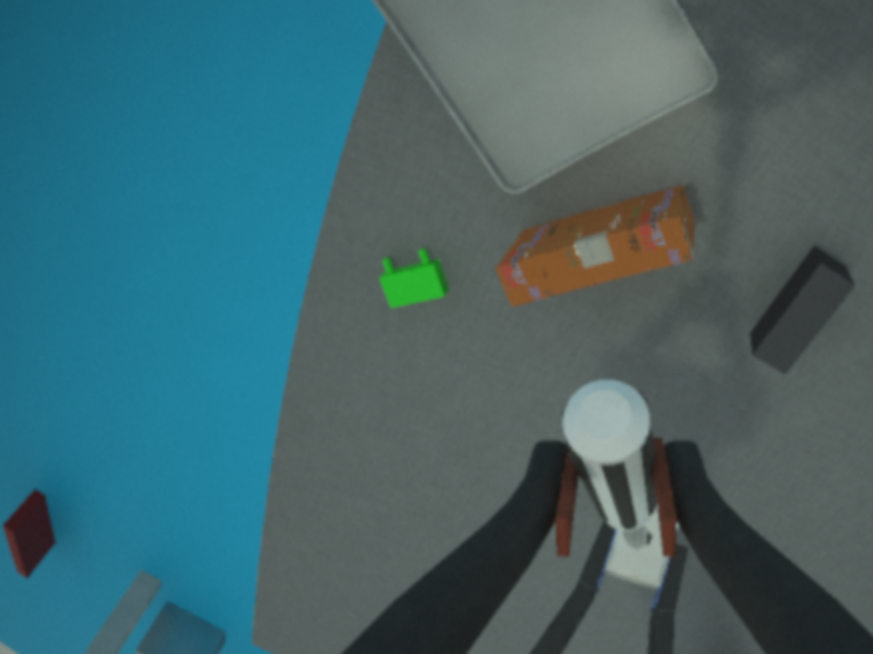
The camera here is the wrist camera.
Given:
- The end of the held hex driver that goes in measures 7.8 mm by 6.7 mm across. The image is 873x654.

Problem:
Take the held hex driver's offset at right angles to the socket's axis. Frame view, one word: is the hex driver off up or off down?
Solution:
down
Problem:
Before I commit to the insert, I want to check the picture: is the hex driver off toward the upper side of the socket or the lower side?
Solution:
It's off toward the lower side in the picture.
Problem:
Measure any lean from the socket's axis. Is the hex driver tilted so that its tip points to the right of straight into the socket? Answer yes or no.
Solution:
yes
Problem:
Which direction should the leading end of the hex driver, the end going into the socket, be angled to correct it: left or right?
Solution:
left
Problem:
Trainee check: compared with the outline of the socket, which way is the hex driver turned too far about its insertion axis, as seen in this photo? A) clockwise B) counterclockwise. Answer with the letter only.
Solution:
B
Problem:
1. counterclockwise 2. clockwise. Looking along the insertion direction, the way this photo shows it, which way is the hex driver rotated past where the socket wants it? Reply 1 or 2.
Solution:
1
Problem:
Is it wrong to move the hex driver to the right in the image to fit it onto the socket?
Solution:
No
